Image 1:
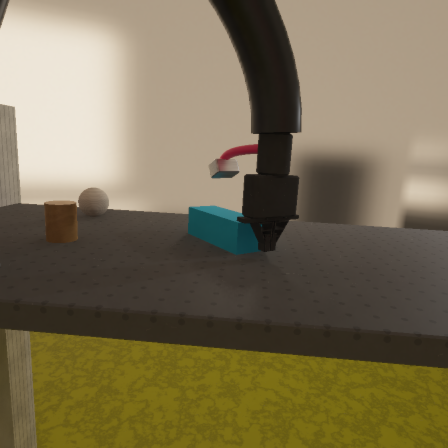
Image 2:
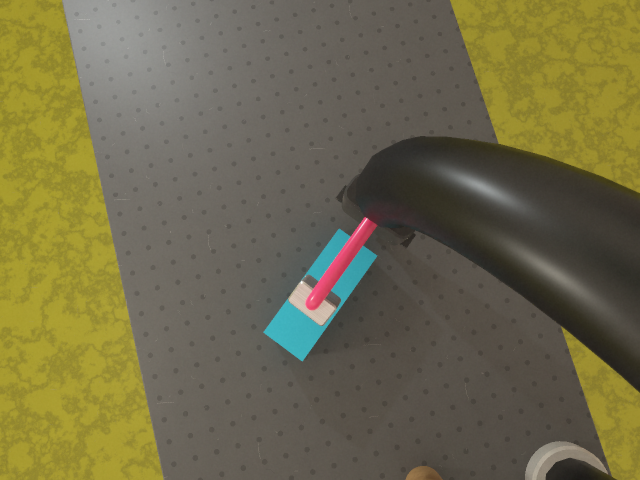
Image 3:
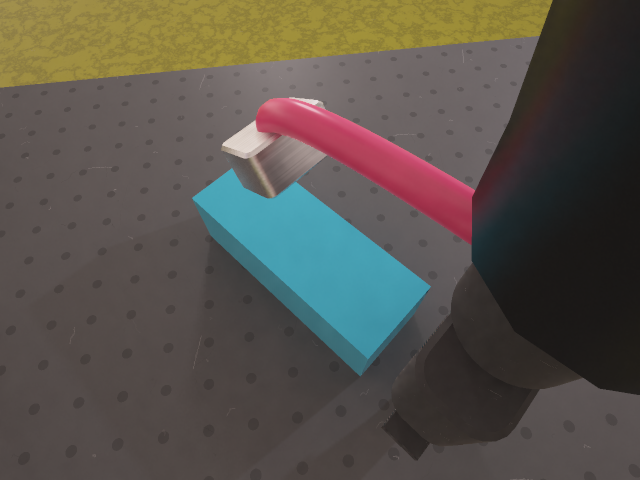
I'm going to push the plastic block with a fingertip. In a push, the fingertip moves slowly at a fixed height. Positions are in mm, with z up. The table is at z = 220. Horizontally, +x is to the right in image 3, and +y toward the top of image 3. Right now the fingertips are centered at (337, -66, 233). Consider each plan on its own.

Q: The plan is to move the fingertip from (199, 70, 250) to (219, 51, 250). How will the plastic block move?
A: It slides along with almost no turn.

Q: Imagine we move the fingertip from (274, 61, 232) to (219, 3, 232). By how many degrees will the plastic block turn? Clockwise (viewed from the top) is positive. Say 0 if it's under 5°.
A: -51

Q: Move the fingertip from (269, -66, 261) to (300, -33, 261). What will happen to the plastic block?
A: It slides, and turns counterclockwise by about 25° (seen from above).

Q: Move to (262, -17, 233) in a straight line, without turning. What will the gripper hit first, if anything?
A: The plastic block
